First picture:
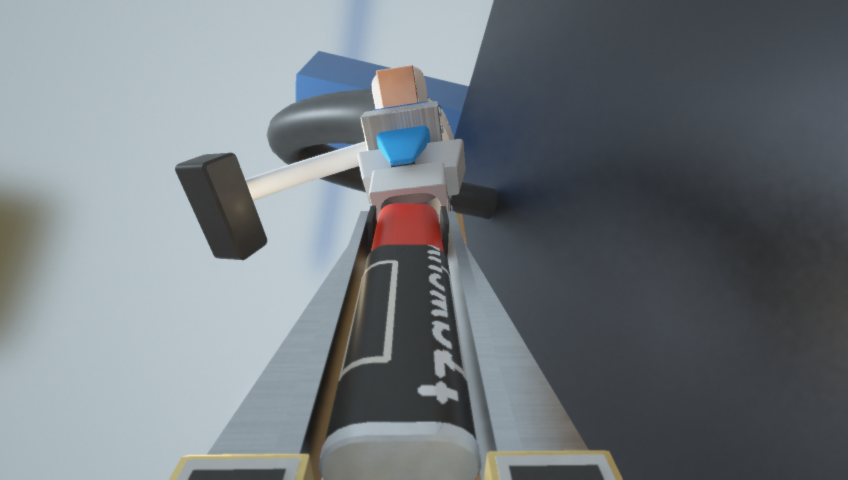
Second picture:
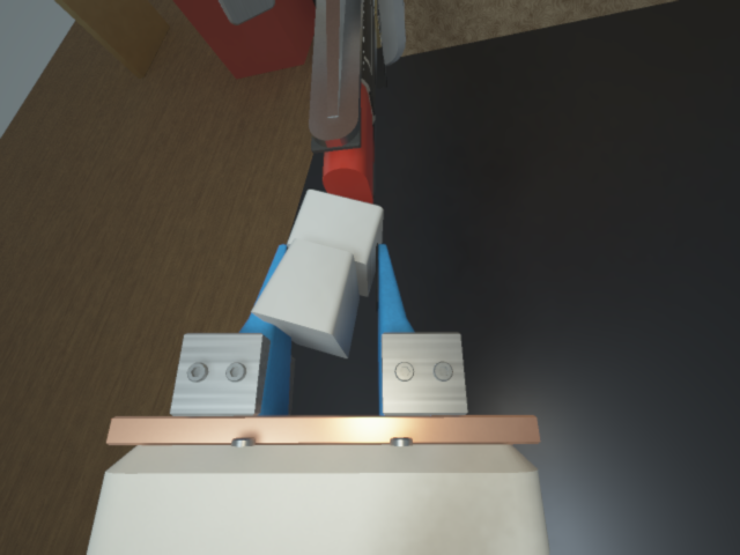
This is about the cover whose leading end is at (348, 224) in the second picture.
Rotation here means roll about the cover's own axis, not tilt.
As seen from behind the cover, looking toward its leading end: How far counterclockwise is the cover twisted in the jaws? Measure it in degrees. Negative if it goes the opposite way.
0.5
